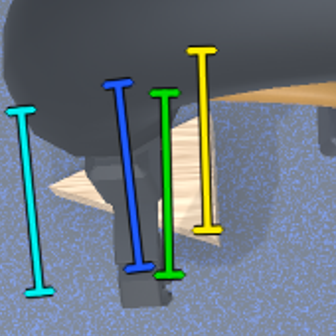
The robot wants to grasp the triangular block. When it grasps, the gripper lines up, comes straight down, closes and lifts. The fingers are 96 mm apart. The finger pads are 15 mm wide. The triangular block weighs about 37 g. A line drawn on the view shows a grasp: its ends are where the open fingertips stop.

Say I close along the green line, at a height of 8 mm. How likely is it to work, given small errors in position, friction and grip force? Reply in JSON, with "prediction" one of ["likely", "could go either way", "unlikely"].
{"prediction": "likely"}
